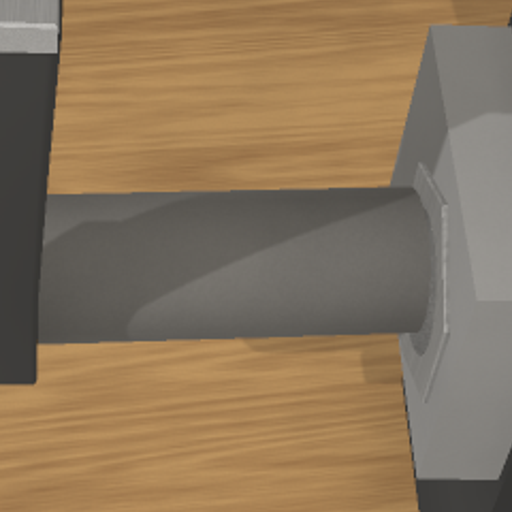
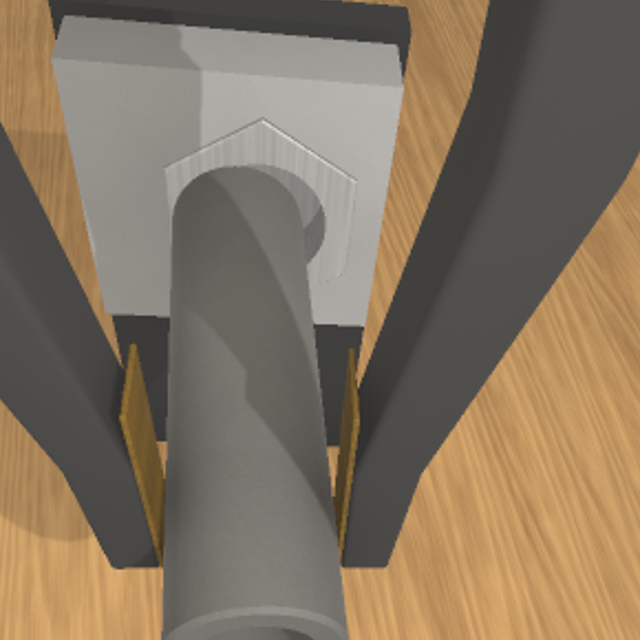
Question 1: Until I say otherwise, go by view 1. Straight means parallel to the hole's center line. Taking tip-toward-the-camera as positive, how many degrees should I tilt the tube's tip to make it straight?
2 degrees
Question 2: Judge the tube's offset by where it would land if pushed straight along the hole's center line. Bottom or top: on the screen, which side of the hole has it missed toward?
top
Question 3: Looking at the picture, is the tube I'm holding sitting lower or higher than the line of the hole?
higher
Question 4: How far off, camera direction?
3.5 mm too far from the camera.
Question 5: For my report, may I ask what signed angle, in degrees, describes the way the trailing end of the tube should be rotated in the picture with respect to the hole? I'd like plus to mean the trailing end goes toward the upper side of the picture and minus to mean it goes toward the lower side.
+3°
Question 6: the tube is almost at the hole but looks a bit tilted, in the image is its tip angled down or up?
its tip is angled up.
